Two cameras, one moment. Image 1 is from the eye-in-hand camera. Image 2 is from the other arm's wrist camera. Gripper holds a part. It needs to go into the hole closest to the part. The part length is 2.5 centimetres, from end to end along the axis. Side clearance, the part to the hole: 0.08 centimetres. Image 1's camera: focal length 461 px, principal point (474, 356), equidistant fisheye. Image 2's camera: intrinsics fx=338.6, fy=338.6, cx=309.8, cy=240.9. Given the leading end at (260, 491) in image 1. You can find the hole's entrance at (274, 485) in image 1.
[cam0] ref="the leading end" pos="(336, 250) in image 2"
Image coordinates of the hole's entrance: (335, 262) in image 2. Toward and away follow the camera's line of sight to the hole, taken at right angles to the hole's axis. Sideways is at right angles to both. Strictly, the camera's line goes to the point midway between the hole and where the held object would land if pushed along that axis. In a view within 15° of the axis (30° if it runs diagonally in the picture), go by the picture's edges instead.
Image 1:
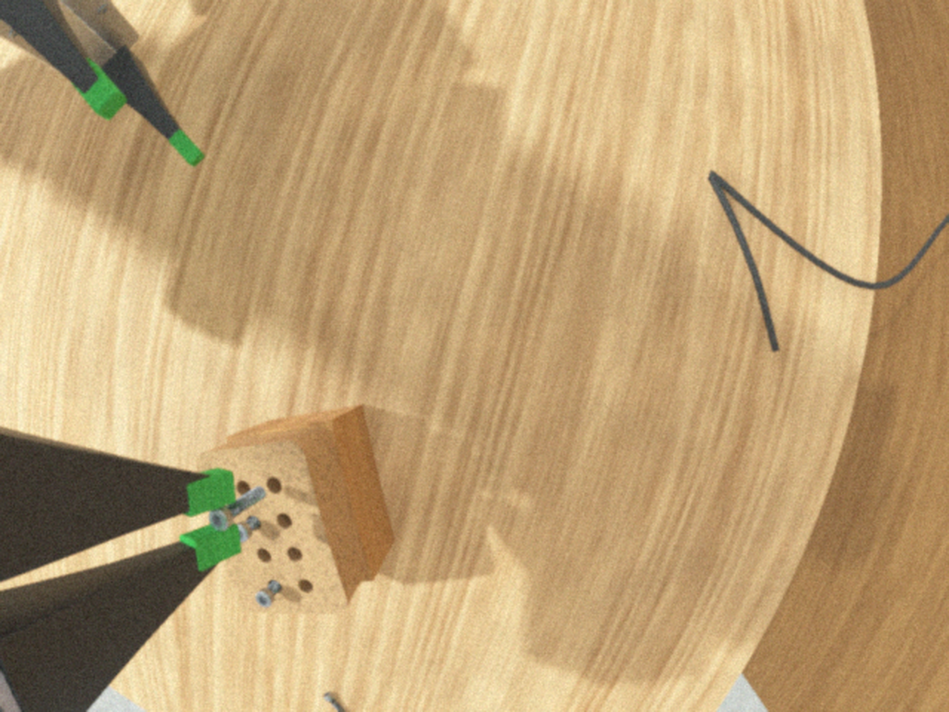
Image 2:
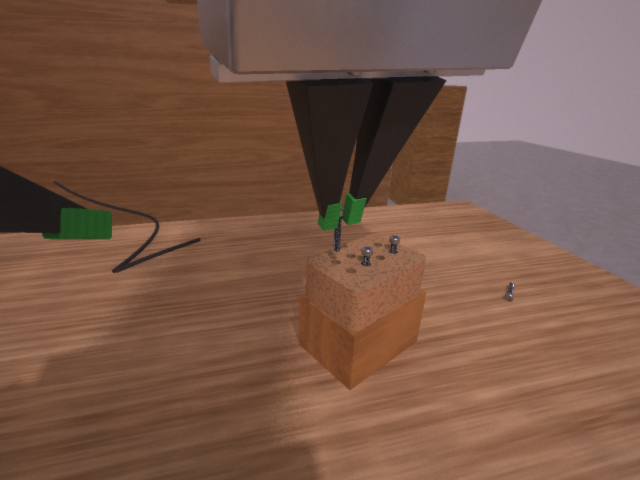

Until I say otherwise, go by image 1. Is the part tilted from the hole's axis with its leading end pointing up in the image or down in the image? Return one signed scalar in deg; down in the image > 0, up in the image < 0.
0
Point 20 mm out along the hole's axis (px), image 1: (242, 506)
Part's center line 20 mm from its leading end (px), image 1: (226, 514)
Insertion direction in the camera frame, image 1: [0.05, -0.04, 1.00]
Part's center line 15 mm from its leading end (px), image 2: (337, 225)
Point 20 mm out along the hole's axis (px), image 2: (337, 229)
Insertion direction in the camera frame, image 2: [-0.01, 0.90, 0.44]
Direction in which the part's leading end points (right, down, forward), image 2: [-0.01, 0.90, 0.44]
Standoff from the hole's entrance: 7.8 mm
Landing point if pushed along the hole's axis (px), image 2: (336, 262)
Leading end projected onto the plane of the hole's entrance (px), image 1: (272, 484)
